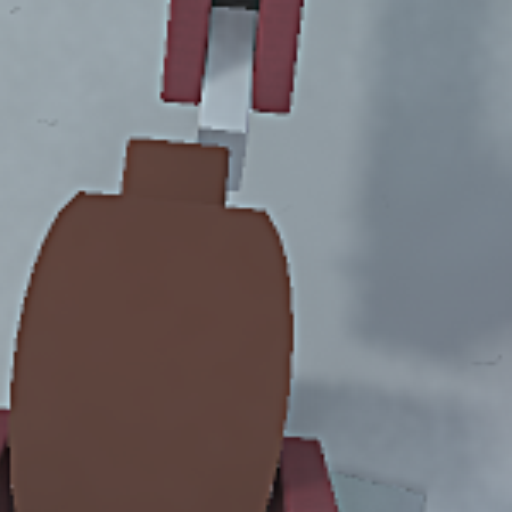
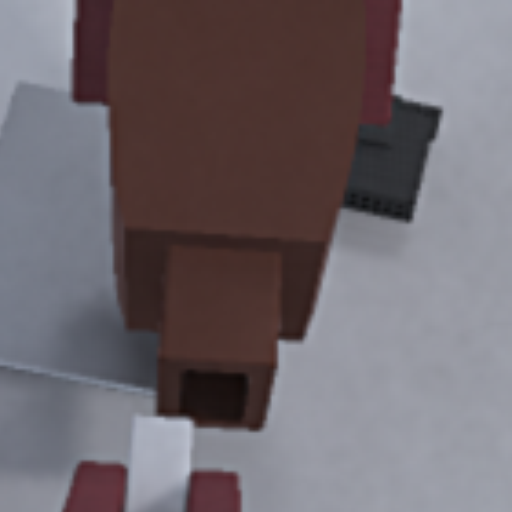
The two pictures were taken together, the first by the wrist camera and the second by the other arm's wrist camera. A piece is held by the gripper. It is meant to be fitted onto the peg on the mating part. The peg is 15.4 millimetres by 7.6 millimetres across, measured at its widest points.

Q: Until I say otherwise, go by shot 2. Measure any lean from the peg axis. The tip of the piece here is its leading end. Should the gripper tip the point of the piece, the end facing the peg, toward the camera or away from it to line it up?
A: Toward the camera

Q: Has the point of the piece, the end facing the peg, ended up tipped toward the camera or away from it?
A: Away from it

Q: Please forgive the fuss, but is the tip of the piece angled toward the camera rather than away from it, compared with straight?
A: No

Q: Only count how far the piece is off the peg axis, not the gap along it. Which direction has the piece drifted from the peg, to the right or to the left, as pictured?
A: It has drifted to the right.

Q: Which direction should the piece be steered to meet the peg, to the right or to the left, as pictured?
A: It should be steered to the left.

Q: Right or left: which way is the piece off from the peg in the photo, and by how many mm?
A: Right, 6.3 mm
